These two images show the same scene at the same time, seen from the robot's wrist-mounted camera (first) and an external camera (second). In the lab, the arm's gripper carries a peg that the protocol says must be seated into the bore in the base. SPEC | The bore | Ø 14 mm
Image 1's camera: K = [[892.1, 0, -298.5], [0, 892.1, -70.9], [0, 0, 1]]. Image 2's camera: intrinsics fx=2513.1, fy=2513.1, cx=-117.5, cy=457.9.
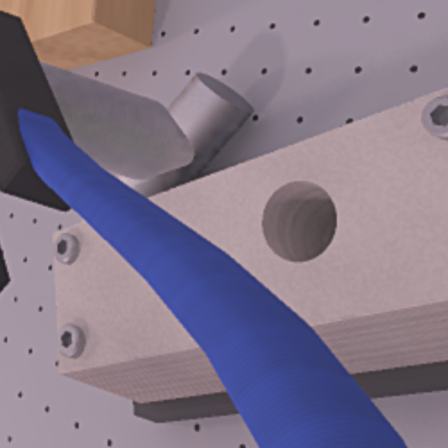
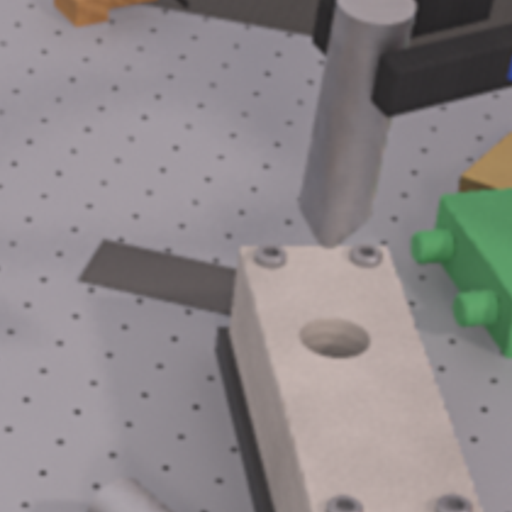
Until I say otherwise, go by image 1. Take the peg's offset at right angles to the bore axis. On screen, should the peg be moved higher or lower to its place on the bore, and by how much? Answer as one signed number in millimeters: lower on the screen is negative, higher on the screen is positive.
-3.1 mm

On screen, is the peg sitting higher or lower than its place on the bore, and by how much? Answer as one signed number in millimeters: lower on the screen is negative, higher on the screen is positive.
+3.1 mm

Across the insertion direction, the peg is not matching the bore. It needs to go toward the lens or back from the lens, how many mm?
Toward the lens, 3.1 mm.

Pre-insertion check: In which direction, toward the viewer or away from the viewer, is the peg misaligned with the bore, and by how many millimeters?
Away from the viewer, 3.1 mm

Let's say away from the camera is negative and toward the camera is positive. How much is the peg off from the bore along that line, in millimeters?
-3.1 mm

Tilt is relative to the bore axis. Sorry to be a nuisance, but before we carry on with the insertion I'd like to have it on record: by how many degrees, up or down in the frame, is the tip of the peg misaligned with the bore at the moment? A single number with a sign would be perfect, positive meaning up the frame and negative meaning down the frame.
+4°

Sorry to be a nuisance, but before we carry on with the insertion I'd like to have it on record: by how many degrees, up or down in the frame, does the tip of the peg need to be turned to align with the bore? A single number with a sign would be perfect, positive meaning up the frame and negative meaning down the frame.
-4°

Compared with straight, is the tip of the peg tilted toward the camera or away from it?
The tip is tilted 4° toward the camera.
